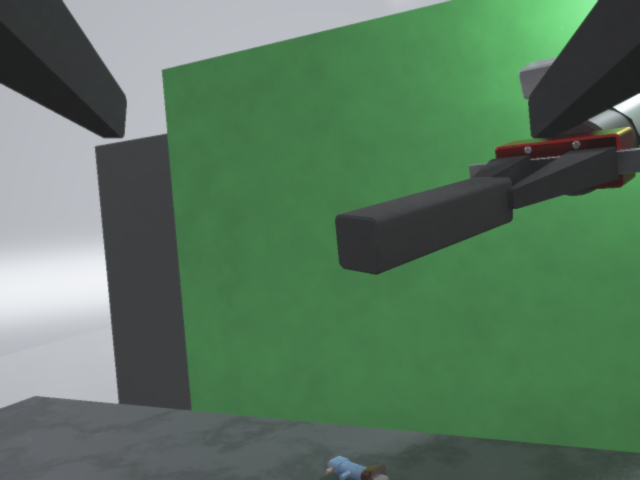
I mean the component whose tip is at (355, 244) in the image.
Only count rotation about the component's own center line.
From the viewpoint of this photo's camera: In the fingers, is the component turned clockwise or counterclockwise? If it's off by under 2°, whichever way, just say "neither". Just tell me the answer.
Clockwise
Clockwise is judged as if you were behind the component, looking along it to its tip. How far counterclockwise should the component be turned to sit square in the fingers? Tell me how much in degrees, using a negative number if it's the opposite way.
-4
